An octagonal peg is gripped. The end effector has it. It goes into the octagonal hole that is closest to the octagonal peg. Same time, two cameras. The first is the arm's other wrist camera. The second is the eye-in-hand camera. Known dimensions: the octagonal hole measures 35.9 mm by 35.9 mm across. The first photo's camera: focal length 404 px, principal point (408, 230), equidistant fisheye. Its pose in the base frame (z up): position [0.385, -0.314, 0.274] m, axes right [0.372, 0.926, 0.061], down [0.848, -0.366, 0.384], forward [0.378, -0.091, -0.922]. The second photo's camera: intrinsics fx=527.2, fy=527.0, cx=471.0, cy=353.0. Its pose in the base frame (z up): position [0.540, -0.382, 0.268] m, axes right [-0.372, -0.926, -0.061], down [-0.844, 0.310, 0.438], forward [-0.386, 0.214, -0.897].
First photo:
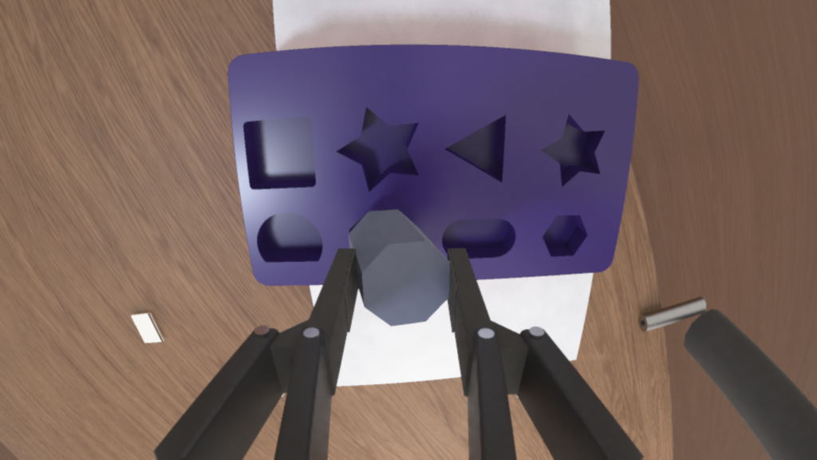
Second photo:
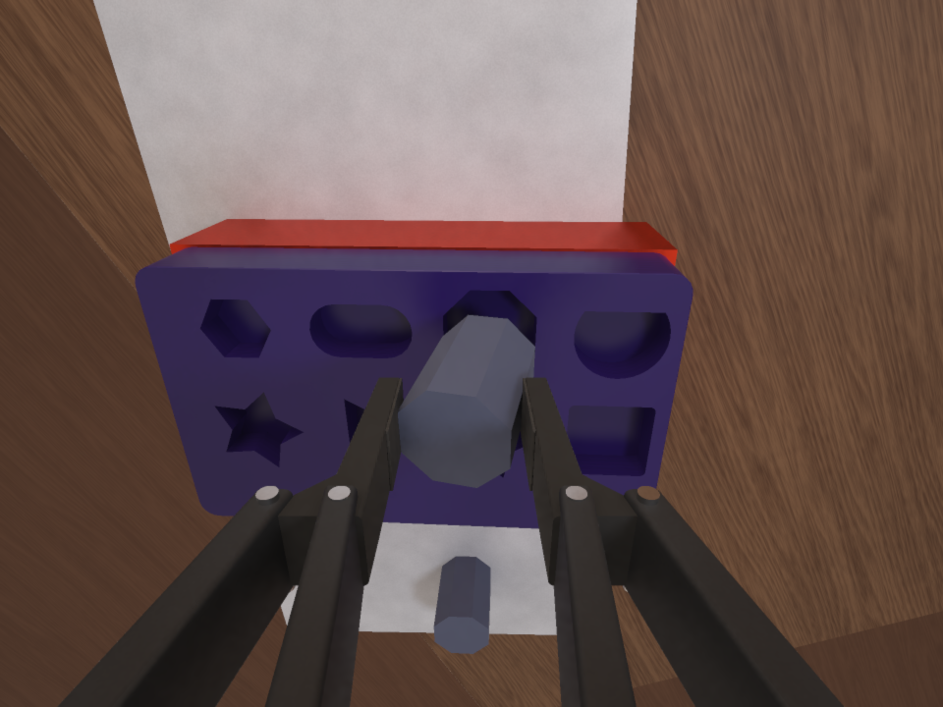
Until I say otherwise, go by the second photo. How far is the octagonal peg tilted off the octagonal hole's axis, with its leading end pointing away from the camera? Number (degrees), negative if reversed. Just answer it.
-6
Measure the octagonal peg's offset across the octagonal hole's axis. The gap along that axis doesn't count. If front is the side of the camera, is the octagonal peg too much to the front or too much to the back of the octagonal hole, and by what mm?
Too much to the back, 4 mm.
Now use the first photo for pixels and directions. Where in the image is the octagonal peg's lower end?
(384, 244)
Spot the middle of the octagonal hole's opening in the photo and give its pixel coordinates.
(384, 242)
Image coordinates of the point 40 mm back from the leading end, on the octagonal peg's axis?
(403, 277)
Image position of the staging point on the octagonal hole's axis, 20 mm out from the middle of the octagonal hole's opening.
(384, 259)
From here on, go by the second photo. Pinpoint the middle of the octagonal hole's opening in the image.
(489, 334)
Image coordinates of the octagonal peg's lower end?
(487, 358)
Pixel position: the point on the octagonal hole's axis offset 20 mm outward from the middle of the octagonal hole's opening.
(487, 357)
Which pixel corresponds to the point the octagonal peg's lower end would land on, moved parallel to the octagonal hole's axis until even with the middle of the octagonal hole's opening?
(488, 344)
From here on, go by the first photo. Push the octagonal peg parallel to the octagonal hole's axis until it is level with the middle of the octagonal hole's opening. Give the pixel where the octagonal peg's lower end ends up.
(384, 234)
